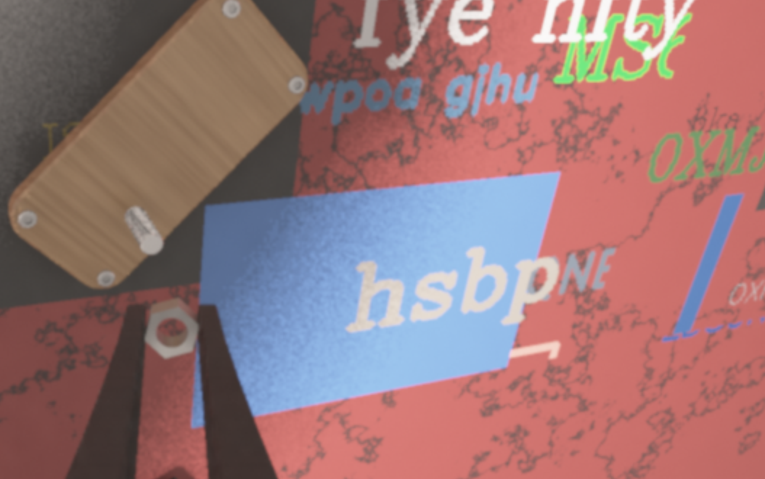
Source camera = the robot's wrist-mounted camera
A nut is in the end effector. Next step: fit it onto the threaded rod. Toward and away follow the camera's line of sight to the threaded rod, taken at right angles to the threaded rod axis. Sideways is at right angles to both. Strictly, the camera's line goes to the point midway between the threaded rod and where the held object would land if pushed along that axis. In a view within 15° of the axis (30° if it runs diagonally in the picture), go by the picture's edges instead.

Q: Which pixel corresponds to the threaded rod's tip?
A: (152, 244)

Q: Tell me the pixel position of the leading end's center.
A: (171, 322)

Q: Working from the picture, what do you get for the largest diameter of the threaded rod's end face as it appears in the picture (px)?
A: 23 px

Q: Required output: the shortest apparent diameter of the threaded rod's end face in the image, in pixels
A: 19 px

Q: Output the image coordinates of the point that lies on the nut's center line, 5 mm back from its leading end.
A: (171, 332)

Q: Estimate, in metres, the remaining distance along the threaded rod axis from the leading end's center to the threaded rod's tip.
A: 0.0386 m

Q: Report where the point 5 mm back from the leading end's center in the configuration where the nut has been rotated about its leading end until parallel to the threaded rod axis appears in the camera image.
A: (179, 336)

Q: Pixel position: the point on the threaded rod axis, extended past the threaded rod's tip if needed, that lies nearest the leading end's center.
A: (203, 330)

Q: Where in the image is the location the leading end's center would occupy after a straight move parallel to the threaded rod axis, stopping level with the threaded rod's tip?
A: (126, 236)

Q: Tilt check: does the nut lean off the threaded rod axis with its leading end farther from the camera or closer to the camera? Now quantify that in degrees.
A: Farther, 17.7°

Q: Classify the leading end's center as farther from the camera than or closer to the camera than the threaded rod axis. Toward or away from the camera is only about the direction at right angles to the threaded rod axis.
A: Closer

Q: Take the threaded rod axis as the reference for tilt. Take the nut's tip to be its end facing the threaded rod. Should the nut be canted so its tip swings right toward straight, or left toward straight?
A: Left

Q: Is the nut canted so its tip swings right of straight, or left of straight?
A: Right

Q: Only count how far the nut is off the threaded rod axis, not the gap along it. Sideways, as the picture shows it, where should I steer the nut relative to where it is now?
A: Further right

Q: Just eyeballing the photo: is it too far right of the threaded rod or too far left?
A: It's too far left.
